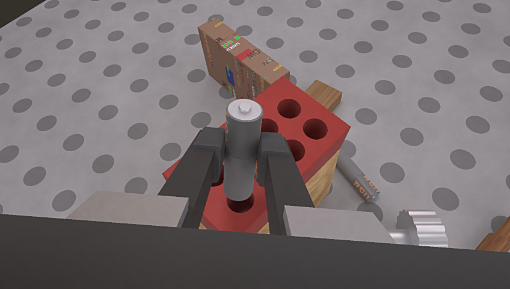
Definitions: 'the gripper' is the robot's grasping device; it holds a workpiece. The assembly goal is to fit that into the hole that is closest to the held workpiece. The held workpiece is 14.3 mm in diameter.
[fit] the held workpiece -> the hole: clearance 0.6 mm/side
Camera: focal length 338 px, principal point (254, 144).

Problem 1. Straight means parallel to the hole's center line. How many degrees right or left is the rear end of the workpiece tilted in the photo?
5° right.
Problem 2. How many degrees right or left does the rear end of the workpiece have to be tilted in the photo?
5° left.
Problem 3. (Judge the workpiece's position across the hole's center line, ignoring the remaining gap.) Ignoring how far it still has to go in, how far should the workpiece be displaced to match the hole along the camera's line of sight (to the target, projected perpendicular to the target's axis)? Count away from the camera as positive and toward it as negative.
+3.1 mm
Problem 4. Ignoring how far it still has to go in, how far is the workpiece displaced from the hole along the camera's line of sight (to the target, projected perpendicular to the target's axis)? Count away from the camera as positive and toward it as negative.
-3.1 mm
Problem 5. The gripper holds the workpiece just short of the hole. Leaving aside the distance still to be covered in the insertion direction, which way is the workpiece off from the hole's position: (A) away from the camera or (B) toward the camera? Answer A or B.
B
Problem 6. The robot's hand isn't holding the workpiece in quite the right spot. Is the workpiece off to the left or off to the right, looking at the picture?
It's off to the left.
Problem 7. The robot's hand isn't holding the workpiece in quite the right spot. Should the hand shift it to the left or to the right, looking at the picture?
It should shift it to the right.
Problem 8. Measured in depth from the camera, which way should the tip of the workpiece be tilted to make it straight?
Away from the camera
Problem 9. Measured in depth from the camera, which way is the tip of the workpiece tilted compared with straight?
Toward the camera
